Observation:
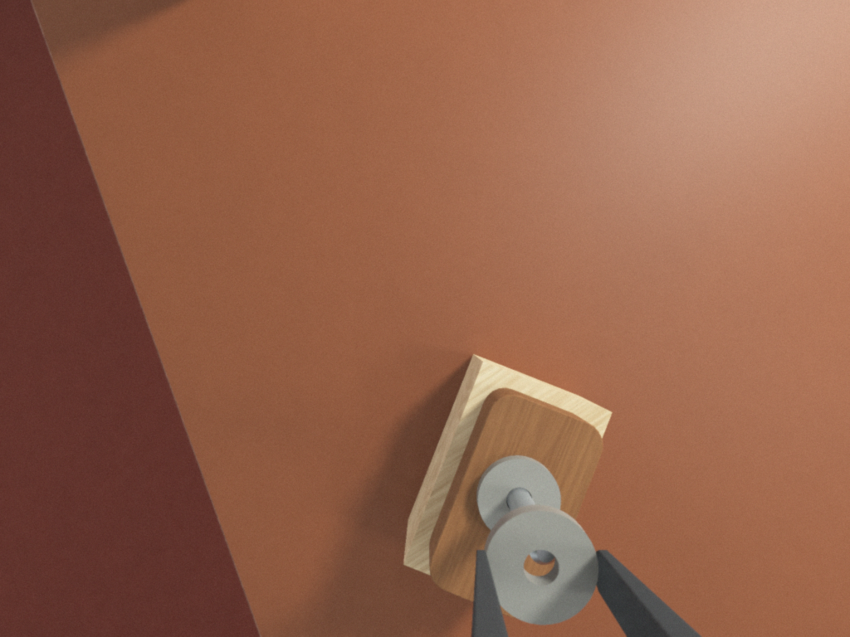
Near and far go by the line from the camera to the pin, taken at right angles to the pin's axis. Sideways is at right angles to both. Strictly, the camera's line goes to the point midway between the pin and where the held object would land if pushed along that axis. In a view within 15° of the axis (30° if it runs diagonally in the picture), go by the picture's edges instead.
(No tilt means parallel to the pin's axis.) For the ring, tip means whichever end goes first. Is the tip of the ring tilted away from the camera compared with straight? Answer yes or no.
yes
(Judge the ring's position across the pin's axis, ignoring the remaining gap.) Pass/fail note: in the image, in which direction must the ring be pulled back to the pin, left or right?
Right
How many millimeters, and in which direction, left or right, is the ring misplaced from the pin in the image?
2.9 mm, left
